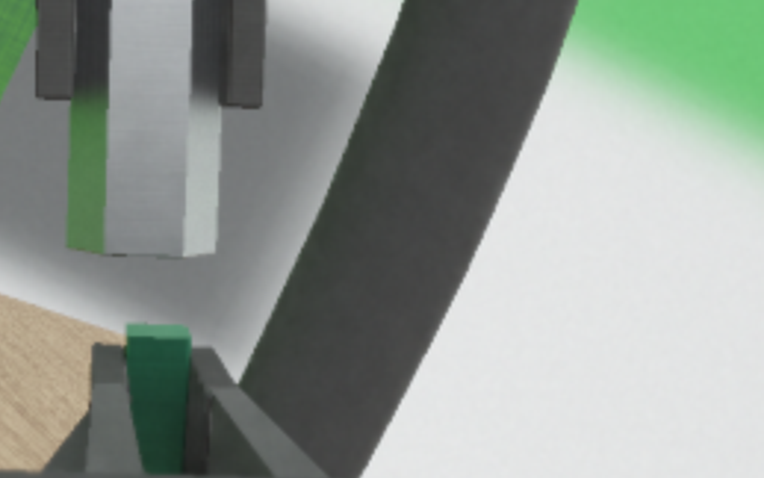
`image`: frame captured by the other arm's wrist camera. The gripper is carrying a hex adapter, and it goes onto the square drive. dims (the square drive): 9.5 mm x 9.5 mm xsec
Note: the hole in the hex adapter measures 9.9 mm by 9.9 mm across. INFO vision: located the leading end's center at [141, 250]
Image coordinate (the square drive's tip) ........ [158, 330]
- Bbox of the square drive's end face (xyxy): [125, 323, 192, 338]
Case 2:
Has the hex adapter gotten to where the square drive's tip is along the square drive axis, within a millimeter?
No
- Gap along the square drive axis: 1.17 cm
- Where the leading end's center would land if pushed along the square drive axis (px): [137, 328]
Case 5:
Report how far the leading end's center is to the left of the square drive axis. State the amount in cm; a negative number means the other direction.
0.31
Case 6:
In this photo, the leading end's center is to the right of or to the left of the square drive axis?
Left
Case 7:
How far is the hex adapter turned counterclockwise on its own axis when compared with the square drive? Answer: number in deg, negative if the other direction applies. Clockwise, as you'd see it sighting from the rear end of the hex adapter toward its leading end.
0
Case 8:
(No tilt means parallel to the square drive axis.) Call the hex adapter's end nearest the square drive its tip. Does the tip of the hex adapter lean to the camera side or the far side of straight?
It leans to the camera side, by 2°.
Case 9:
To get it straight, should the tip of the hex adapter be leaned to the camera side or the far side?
Lean it 2° to the far side.
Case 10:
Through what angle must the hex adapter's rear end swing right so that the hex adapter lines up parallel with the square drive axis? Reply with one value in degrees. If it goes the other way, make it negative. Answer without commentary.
1
